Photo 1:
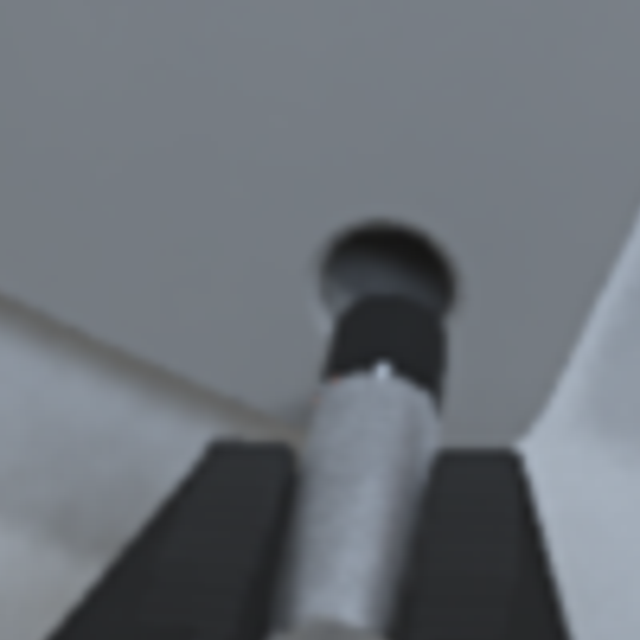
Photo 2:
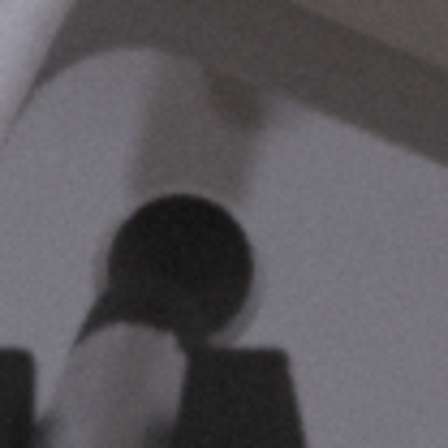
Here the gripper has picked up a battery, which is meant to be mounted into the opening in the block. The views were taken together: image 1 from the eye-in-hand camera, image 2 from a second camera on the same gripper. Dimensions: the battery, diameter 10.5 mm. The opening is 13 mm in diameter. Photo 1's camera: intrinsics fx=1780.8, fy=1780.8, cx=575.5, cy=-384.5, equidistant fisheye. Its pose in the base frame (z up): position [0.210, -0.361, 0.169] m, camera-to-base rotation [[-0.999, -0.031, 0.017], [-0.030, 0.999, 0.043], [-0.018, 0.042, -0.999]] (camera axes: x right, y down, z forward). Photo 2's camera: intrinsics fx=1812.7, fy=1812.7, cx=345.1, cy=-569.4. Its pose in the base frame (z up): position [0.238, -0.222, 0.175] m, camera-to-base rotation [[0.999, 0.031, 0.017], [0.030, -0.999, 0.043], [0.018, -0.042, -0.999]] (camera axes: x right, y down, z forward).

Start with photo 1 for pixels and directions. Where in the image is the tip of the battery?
(390, 339)
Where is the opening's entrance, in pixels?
(384, 292)
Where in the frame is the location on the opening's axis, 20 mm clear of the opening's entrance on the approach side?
(356, 386)
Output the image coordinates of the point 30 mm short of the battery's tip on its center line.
(354, 549)
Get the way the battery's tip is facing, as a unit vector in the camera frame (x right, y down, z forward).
[0.00, -0.16, 0.99]
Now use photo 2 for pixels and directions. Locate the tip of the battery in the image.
(145, 340)
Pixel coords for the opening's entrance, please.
(179, 274)
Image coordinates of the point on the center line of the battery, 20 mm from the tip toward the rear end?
(114, 434)
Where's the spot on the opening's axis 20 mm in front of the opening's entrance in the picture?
(160, 383)
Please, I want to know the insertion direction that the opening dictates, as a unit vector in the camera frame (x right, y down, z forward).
[-0.02, 0.04, 1.00]
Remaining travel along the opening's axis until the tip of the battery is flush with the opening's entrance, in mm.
11.6 mm
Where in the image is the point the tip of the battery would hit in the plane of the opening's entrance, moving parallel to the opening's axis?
(157, 280)
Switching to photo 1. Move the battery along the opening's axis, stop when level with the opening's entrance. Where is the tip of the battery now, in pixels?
(404, 288)
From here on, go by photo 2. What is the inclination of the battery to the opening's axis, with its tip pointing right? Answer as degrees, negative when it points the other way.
2
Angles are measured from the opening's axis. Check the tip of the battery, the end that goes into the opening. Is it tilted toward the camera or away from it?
Away from it
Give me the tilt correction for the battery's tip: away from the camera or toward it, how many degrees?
Toward the camera, 7°
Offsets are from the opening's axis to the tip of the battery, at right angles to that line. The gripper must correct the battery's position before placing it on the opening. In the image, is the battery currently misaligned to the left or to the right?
To the left
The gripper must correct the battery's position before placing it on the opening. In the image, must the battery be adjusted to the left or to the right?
To the right
